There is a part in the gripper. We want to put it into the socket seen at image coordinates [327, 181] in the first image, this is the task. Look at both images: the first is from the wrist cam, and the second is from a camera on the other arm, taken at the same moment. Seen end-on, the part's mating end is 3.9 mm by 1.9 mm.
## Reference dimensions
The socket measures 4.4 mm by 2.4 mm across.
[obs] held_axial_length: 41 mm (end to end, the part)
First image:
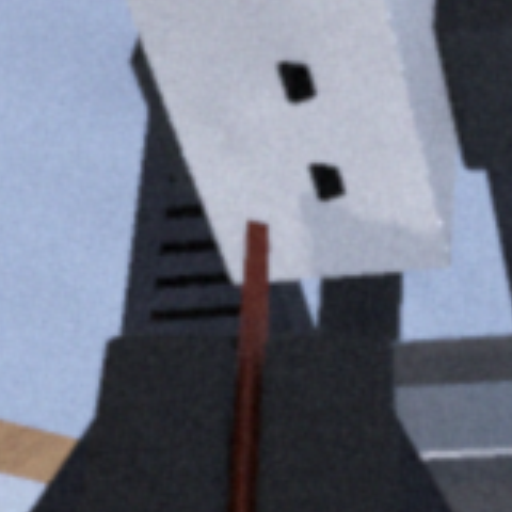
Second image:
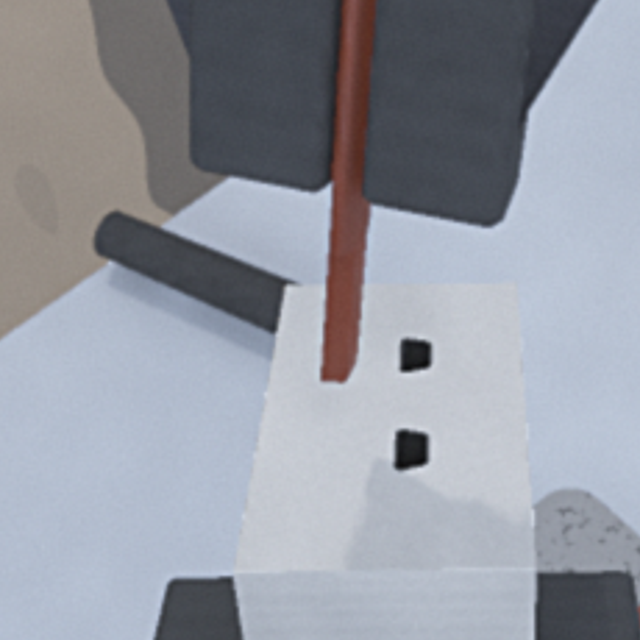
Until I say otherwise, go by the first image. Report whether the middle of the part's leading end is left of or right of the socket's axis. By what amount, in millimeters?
5 mm left
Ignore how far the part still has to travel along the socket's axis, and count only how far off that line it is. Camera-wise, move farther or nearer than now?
Nearer
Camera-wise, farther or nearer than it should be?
Farther
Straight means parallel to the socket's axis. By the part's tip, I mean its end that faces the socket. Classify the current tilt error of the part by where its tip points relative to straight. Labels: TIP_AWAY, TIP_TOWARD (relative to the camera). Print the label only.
TIP_AWAY
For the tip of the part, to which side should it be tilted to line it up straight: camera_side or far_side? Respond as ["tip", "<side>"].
["tip", "camera_side"]
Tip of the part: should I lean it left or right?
Right.
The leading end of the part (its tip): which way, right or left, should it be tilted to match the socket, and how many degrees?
Right, 5°
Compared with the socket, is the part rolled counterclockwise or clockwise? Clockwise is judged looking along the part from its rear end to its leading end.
Clockwise
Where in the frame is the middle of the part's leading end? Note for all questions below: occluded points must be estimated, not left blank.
(258, 236)
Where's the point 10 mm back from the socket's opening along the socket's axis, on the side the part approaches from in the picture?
(315, 270)
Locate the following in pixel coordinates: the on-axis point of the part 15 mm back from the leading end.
(250, 376)
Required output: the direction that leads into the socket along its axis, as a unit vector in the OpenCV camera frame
[0.09, -0.63, 0.77]
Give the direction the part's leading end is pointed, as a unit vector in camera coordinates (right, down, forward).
[-0.01, -0.58, 0.82]
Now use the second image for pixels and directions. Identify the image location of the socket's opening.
(411, 449)
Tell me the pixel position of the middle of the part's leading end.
(339, 369)
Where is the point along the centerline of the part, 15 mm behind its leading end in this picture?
(353, 182)
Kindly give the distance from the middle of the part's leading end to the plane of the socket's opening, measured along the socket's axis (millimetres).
7
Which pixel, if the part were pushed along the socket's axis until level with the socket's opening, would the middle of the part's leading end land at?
(345, 441)
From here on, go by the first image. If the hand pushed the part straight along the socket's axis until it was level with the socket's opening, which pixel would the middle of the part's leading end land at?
(269, 178)
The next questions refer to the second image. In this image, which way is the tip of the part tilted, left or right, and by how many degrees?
Left, 7 degrees
